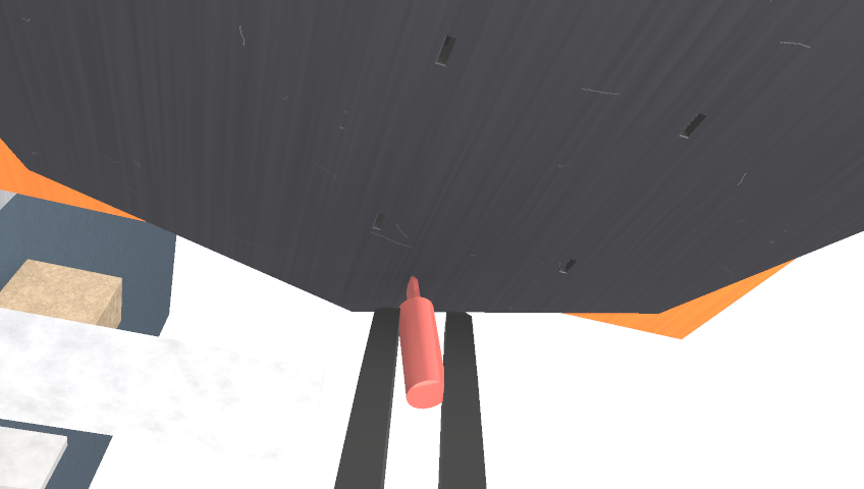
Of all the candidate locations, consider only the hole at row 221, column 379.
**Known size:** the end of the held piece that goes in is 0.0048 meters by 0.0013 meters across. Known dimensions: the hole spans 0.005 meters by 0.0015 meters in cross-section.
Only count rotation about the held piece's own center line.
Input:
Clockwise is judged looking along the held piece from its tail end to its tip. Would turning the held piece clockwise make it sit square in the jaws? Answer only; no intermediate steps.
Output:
no
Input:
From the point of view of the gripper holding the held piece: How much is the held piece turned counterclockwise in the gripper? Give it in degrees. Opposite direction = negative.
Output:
-15
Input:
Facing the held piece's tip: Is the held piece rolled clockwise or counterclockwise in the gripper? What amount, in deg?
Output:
15 degrees counterclockwise
